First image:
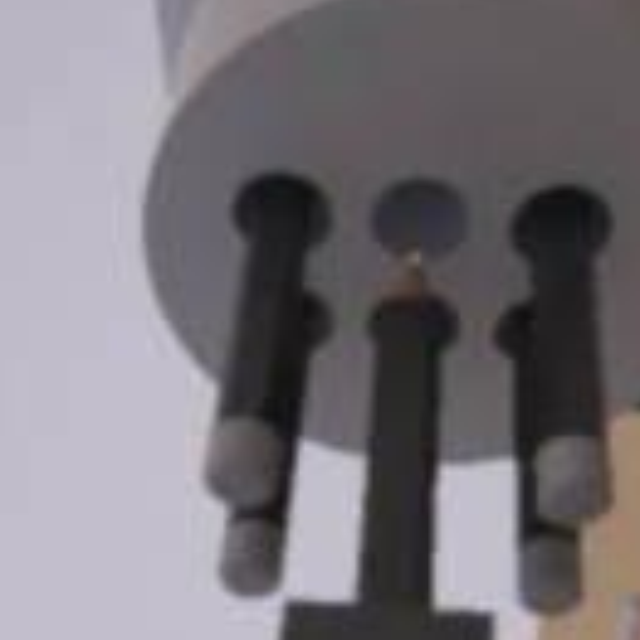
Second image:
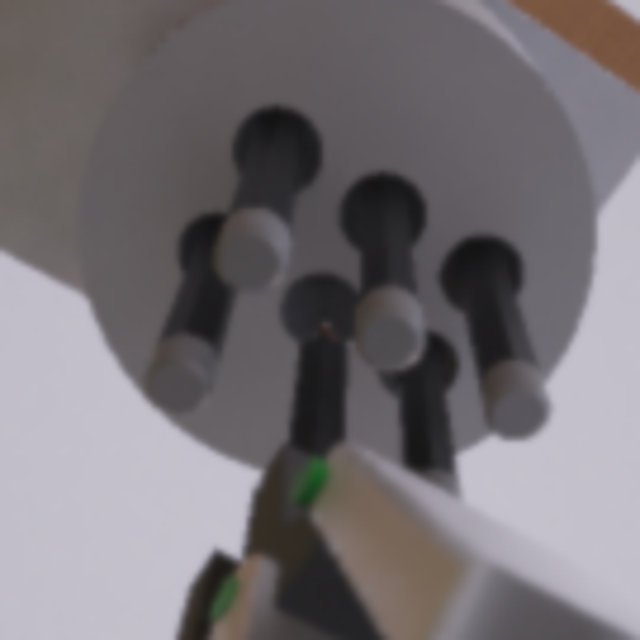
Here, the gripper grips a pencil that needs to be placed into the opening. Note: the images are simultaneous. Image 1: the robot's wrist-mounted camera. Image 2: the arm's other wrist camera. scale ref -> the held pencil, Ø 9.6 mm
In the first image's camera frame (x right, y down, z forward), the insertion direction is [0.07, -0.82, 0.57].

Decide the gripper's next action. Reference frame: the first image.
It's lined up and straight, so guide it straight in.
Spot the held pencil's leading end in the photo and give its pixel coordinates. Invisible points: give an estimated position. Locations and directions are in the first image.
[414, 254]
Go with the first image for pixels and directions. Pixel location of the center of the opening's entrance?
[421, 222]
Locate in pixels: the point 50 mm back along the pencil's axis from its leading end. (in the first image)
[399, 509]
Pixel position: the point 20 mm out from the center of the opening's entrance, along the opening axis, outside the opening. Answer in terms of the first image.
[416, 309]
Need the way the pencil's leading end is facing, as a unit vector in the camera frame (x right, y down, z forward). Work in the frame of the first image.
[0.07, -0.82, 0.57]
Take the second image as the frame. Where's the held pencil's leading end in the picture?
[325, 326]
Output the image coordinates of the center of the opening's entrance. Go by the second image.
[322, 312]
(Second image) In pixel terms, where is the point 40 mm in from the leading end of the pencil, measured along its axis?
[318, 431]
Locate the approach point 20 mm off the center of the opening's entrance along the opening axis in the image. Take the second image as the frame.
[318, 356]
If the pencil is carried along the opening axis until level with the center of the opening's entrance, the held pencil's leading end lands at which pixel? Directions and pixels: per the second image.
[326, 311]
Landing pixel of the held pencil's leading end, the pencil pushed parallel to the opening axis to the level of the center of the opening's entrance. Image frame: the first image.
[416, 225]
